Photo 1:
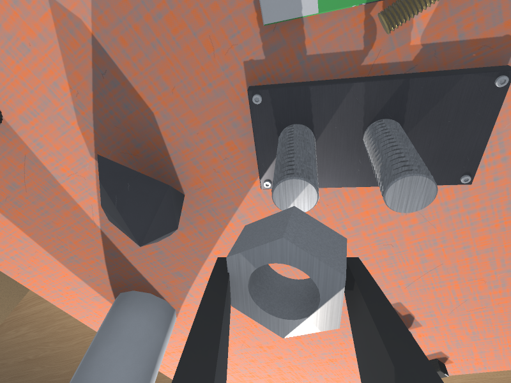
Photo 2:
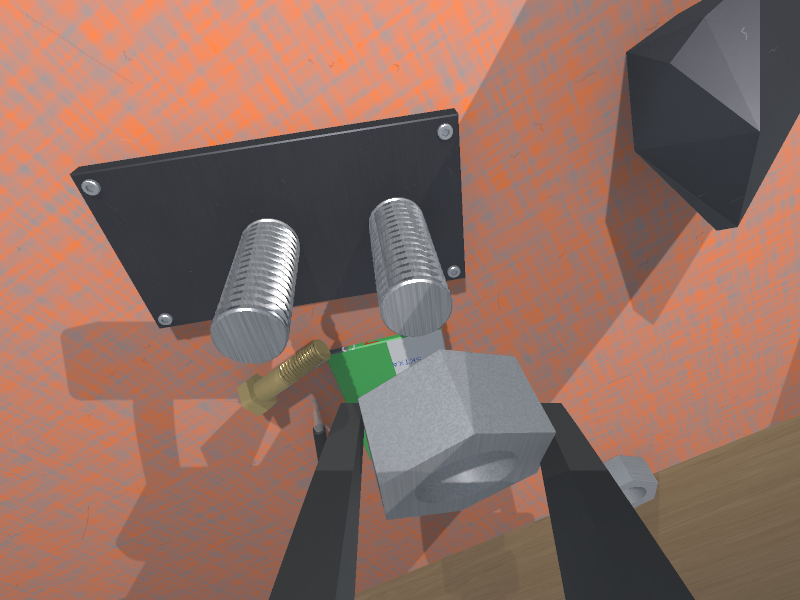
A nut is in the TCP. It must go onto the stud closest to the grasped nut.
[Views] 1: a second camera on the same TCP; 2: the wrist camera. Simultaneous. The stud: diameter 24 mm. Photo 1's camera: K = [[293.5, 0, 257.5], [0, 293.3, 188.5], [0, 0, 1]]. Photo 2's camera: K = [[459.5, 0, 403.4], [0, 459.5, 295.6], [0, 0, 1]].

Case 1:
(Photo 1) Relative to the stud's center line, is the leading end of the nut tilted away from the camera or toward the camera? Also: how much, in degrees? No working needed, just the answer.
away, 11 deg

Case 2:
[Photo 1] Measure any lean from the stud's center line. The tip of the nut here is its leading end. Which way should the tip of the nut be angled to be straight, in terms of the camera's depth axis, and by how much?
Toward the camera, 11°

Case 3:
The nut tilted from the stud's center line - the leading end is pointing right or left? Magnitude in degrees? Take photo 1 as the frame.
right, 9 deg

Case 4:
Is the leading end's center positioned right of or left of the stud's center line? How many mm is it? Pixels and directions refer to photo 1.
0 mm
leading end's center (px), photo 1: (293, 255)
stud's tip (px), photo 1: (295, 197)
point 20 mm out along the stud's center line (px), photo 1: (294, 225)
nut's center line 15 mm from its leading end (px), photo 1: (286, 281)
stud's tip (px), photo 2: (417, 310)
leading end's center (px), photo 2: (437, 399)
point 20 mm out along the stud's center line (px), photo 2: (427, 354)
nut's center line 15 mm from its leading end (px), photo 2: (458, 455)
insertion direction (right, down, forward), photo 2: [-0.12, -0.59, 0.80]
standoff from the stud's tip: 36 mm
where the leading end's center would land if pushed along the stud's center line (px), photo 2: (416, 310)
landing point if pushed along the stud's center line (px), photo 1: (295, 197)
